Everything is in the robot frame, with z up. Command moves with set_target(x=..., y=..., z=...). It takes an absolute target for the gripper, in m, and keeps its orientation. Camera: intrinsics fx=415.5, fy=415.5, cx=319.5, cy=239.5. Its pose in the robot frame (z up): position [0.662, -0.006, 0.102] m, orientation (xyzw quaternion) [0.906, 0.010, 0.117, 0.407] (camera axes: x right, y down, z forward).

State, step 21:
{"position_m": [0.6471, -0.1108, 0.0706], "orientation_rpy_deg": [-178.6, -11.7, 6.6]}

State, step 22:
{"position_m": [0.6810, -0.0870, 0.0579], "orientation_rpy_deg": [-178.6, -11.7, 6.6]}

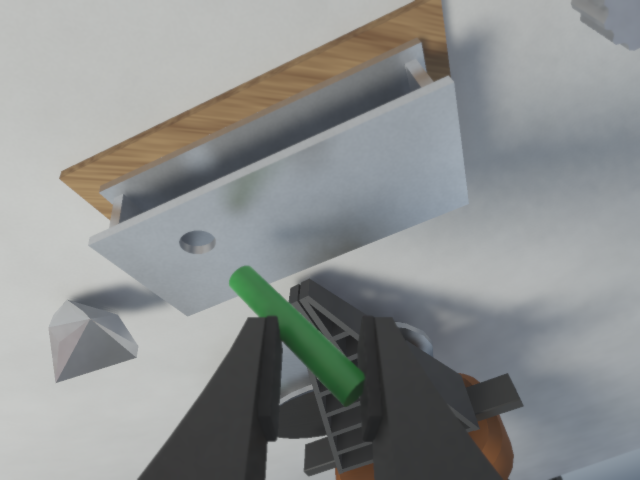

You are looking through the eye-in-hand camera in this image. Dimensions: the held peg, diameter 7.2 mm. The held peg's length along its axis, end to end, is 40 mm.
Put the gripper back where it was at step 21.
set_target(x=0.6471, y=-0.1108, z=0.0706)
